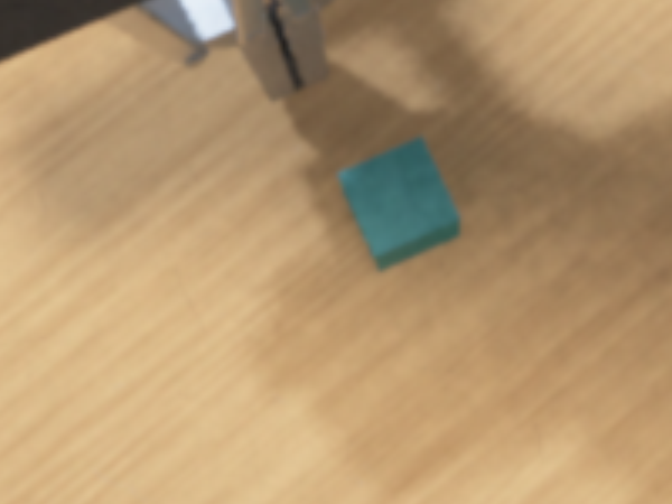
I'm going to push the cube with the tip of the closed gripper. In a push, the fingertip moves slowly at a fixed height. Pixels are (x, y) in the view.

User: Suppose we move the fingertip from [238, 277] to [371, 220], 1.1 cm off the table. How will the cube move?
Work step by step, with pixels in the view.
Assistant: In the view, it goes mostly right.
The center of mass is at [400, 205].
The push's line passes through the center of mass.
Pushing right, through the center of mass, slides it with almost no turn.
Answer: It slides along with almost no turn.
